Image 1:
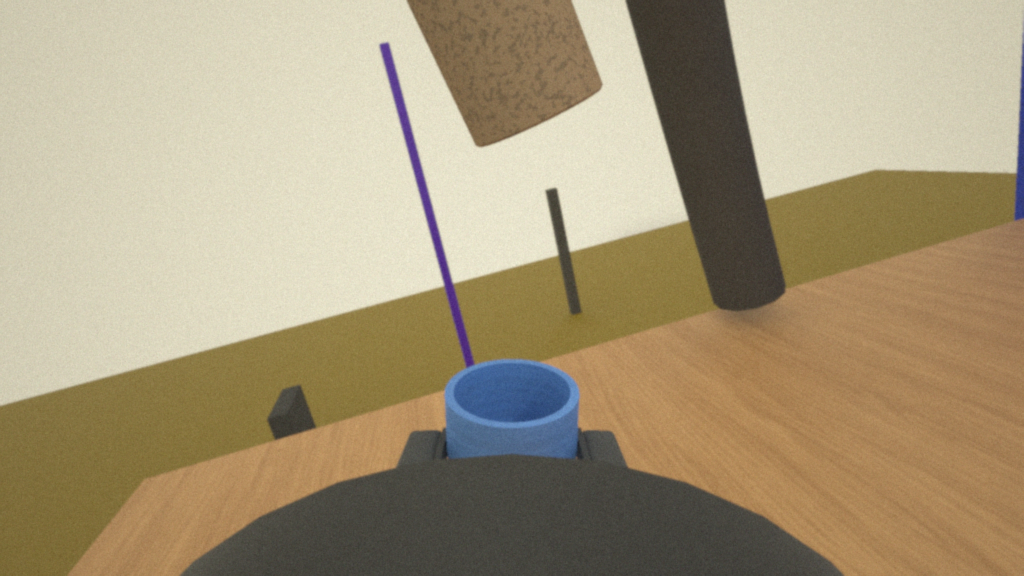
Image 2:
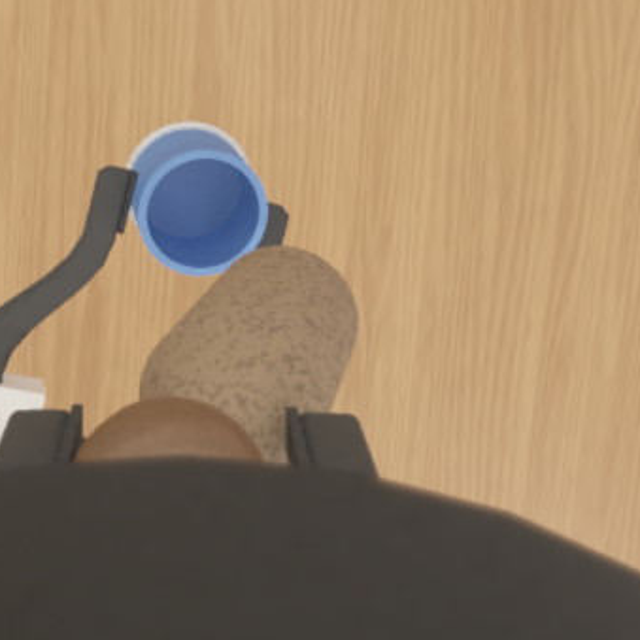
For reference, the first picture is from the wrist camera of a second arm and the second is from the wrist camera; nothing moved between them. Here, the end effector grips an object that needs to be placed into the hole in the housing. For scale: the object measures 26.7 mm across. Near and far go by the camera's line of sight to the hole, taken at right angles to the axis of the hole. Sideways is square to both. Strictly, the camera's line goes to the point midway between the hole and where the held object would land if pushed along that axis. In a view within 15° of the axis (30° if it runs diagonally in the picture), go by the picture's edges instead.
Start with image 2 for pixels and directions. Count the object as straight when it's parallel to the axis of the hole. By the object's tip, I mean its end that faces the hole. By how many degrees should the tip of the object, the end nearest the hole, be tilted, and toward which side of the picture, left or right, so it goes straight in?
20° to the left
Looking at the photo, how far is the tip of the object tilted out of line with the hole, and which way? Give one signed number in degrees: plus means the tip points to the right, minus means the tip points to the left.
20°
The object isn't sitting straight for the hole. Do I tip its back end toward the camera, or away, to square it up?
Away
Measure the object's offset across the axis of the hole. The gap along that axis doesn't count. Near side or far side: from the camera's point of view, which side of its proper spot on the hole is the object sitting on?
Far side
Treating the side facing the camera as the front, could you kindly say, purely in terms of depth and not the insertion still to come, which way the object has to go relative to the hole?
Toward the front
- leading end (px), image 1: [538, 117]
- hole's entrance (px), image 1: [511, 389]
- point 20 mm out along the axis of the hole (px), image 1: [511, 308]
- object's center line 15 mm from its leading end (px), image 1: [505, 39]
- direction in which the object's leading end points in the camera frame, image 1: [0.42, 0.84, 0.34]
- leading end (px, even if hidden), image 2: [283, 317]
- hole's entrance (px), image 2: [203, 214]
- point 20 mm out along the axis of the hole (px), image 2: [218, 240]
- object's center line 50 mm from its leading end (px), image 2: [210, 437]
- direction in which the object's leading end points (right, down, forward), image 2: [0.27, -0.16, 0.95]
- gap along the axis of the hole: 59.6 mm
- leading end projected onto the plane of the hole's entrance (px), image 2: [223, 219]
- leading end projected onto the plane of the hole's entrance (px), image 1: [534, 390]
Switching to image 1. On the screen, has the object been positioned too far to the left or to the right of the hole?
It has been positioned too far to the right.
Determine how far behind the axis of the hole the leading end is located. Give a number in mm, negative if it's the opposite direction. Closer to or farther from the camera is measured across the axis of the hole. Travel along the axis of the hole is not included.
-0.2
